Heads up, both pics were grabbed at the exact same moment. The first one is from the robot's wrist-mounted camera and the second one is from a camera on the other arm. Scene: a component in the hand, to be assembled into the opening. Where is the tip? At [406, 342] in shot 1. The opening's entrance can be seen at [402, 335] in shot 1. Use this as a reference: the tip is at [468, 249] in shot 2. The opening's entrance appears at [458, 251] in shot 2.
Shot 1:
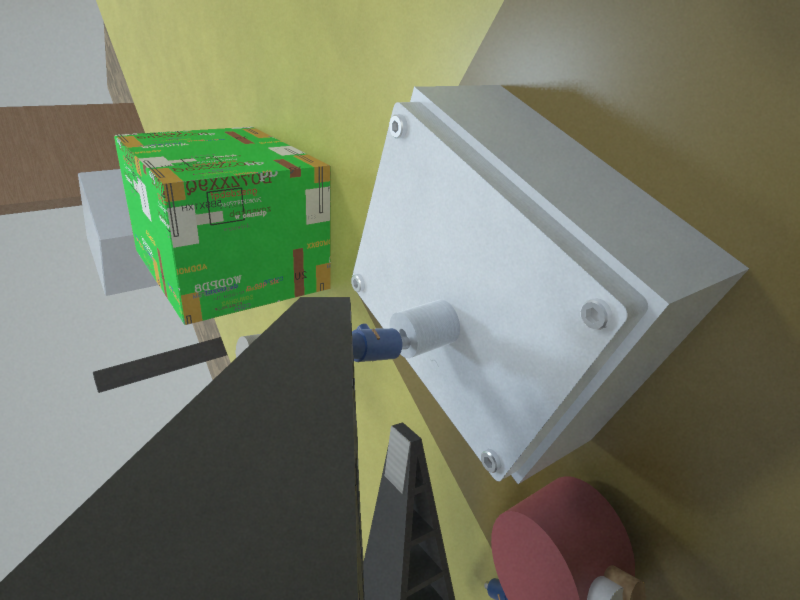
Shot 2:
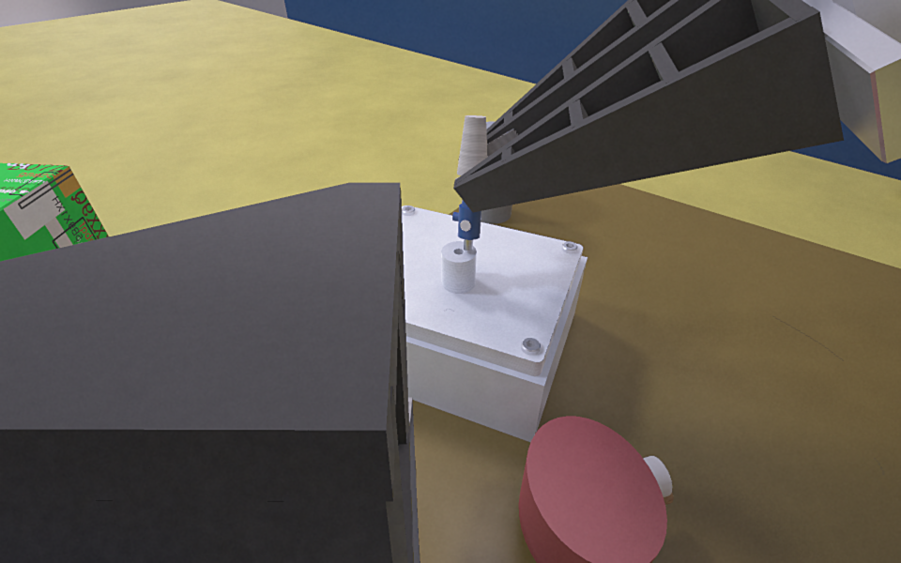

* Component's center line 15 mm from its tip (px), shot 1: [363, 345]
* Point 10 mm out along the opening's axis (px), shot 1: [373, 345]
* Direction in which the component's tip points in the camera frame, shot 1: [0.75, 0.01, 0.66]
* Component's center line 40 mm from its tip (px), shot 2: [474, 140]
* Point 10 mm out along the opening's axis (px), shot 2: [459, 229]
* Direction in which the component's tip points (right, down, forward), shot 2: [-0.04, 0.91, 0.41]
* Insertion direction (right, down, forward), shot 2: [0.00, 0.77, 0.64]
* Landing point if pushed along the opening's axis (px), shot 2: [468, 252]
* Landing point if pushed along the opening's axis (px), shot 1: [410, 341]
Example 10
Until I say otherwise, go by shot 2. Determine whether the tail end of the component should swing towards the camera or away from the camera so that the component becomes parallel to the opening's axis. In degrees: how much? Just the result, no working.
Towards, 16 deg
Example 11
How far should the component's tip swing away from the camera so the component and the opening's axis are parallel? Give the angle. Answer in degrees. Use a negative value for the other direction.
+16
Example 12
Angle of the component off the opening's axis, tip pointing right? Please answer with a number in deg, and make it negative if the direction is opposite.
-2
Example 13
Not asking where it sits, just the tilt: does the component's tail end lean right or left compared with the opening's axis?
Right
